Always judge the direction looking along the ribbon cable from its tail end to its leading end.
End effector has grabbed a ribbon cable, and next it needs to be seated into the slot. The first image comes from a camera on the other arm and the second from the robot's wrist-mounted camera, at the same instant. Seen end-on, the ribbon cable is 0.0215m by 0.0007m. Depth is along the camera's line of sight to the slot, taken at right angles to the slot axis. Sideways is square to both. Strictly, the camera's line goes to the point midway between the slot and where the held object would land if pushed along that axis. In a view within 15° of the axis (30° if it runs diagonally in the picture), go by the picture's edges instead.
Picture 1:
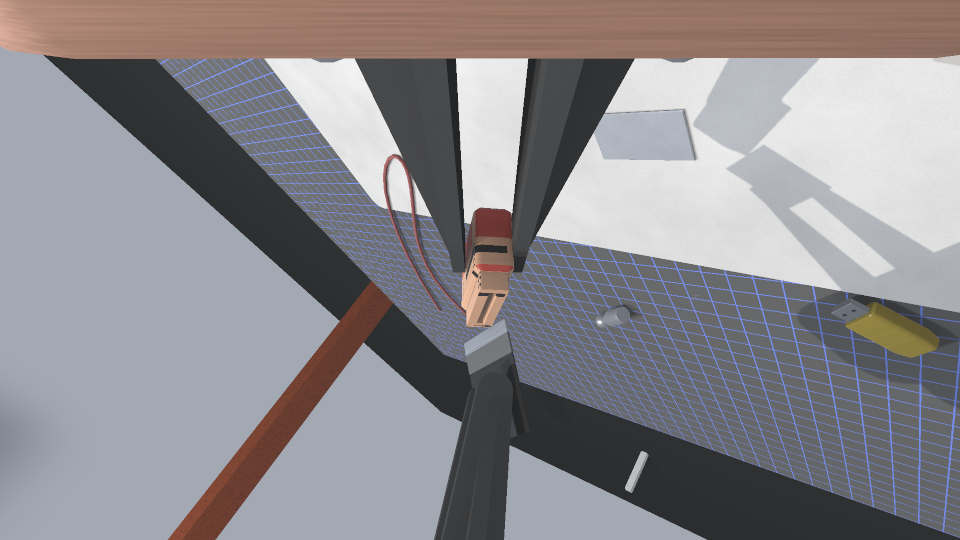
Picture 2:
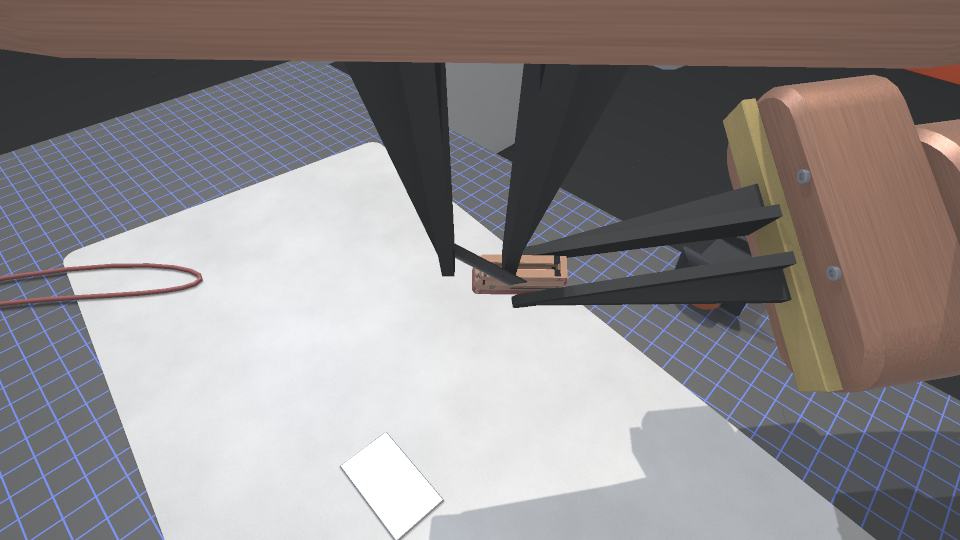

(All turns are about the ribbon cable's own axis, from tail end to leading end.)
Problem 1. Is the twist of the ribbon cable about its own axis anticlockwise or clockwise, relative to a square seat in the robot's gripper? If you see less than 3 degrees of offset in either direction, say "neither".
clockwise
